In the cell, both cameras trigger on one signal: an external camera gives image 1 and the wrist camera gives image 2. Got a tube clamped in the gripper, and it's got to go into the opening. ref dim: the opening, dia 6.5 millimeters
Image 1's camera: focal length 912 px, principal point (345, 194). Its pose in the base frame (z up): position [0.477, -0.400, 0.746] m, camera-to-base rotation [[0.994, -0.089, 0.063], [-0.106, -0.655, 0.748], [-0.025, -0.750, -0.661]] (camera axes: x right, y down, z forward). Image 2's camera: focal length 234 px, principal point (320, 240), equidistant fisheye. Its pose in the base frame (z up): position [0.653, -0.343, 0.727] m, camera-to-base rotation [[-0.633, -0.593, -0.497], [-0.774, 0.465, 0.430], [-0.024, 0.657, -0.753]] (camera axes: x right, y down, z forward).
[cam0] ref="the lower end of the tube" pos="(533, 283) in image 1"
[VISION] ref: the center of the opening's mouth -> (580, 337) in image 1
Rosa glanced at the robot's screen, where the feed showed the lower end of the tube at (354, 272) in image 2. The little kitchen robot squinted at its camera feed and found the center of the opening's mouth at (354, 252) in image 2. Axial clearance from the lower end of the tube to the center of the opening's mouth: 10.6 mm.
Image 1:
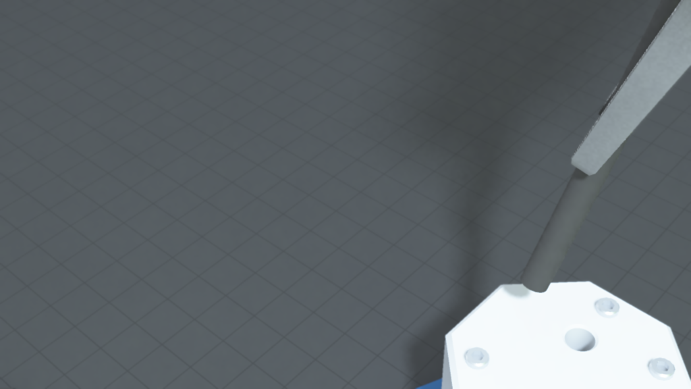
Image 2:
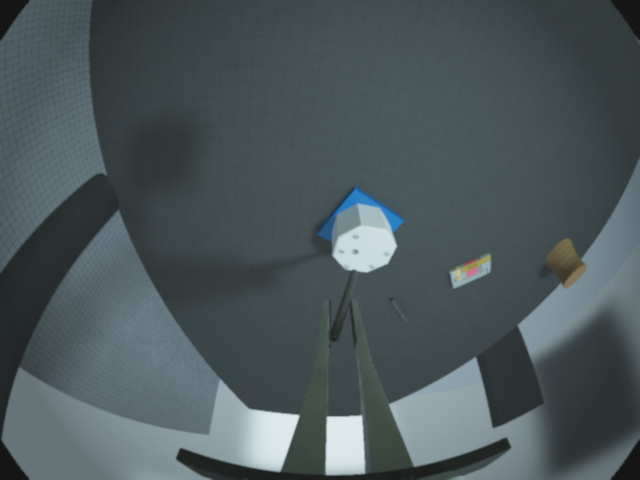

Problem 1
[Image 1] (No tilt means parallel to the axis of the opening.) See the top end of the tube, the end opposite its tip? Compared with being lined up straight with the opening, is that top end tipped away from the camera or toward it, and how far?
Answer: Away from the camera, 13 degrees.
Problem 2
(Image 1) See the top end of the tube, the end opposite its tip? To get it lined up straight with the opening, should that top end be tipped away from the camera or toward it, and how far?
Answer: Toward the camera, 13 degrees.
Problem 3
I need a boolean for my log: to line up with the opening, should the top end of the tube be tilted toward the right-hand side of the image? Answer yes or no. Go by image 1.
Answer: no
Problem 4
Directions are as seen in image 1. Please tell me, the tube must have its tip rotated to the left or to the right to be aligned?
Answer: To the right.
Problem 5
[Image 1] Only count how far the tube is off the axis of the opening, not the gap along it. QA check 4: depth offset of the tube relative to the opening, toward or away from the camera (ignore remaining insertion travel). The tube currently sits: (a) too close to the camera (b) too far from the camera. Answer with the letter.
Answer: b
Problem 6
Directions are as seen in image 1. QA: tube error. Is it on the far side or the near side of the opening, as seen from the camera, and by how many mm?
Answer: Far side, 3 mm
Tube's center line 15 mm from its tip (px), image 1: (562, 227)
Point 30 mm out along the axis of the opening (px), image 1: (603, 236)
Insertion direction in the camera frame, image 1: [0.02, 0.75, 0.66]
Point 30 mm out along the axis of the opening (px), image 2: (357, 281)
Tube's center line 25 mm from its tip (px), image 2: (348, 292)
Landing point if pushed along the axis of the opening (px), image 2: (353, 262)
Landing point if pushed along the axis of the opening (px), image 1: (528, 316)
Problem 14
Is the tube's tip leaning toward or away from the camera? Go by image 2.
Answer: It's leaning away from the camera.
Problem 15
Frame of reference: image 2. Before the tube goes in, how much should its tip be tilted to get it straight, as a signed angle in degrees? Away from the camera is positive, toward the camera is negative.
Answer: -14°
